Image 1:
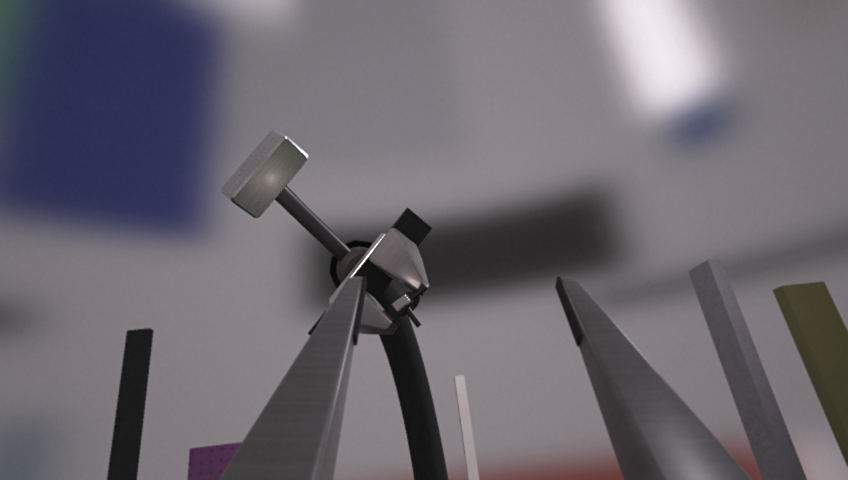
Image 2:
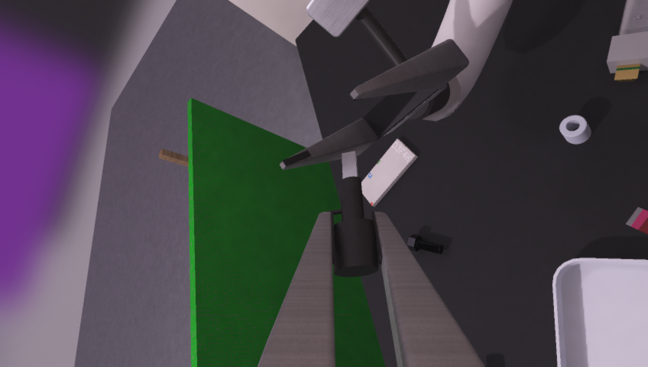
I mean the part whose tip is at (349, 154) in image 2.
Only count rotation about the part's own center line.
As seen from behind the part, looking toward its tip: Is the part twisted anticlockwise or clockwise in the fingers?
Anticlockwise
